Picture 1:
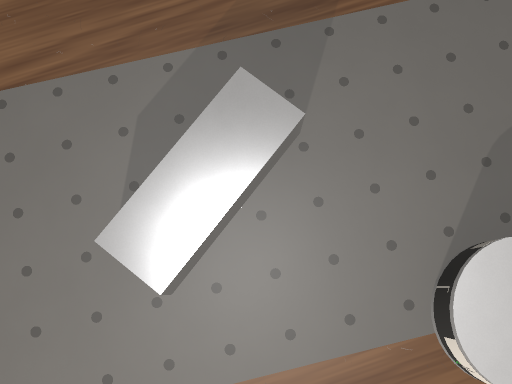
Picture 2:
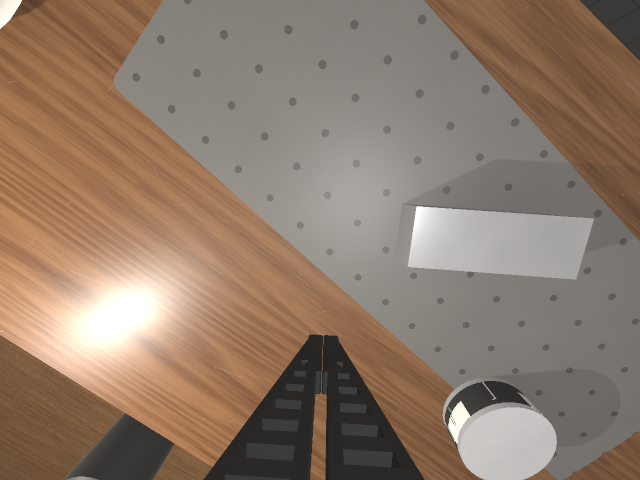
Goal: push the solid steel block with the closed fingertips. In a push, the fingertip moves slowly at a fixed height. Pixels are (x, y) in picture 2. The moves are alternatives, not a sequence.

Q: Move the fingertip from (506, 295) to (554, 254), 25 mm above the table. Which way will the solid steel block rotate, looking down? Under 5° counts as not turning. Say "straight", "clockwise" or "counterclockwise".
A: counterclockwise

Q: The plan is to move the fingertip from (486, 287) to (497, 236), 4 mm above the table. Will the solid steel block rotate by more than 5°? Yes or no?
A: Yes

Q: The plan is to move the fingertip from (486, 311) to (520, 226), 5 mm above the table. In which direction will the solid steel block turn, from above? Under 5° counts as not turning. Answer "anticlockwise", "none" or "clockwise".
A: anticlockwise

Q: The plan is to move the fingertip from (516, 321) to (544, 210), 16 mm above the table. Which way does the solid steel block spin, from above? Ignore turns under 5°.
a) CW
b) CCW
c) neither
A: b
